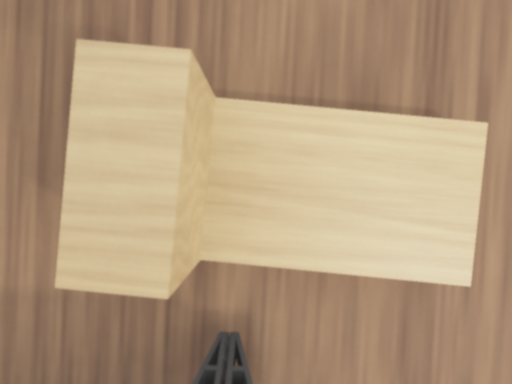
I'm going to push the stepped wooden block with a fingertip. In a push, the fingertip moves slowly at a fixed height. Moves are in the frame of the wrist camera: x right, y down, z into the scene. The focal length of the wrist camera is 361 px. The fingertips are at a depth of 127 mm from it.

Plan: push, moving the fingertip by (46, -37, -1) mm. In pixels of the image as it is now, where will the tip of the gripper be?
(362, 237)

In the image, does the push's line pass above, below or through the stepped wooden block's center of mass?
Below it

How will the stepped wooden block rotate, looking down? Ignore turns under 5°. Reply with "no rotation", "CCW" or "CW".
CCW
